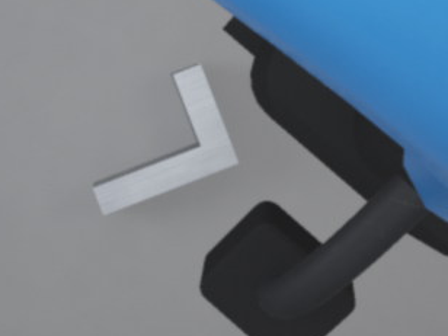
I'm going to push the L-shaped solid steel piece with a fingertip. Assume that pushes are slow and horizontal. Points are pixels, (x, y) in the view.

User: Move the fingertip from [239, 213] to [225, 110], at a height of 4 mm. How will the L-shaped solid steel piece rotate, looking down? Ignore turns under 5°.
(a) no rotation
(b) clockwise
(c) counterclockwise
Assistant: c
